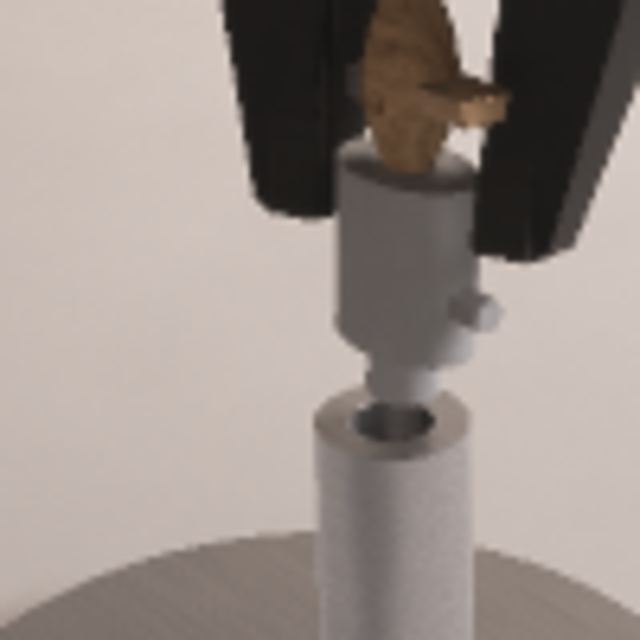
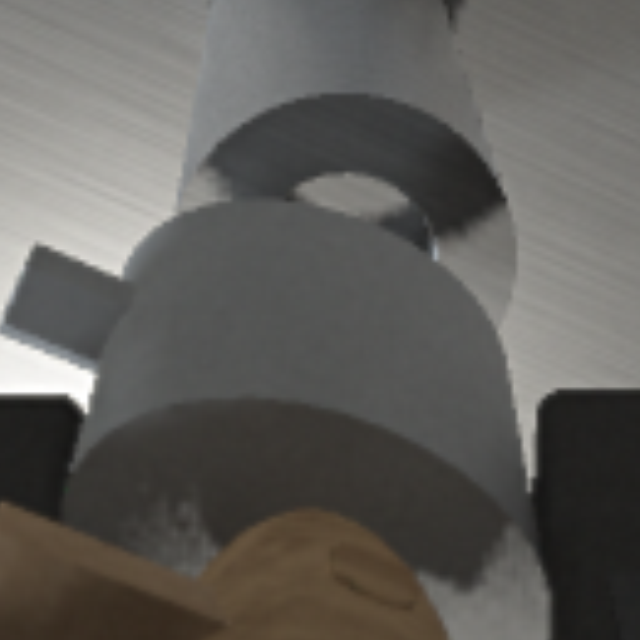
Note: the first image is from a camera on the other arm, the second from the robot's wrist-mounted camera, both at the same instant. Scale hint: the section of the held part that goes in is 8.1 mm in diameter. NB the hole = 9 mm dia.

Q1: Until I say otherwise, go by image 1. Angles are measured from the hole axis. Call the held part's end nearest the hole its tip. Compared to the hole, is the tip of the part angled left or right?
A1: Left.
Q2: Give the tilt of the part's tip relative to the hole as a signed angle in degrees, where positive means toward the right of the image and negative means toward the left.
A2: -2°
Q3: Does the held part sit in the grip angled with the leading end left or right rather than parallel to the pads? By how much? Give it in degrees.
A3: 0°
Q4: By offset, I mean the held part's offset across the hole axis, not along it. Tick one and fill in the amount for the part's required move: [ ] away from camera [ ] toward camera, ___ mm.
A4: Away from camera, 0.7 mm
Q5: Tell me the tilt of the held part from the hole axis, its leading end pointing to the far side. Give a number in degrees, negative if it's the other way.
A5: -2
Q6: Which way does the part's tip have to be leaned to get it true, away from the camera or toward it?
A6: Away
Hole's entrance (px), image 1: (392, 420)
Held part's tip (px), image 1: (403, 389)
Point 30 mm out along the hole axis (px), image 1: (387, 167)
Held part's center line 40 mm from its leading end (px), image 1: (411, 41)
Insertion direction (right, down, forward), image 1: [0.02, 0.96, 0.29]
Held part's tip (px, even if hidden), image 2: (316, 287)
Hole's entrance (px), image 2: (343, 261)
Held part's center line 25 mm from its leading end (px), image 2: (309, 556)
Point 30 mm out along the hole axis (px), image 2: (363, 542)
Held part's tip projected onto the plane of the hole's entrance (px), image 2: (315, 259)
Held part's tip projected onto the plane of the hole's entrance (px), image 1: (404, 423)
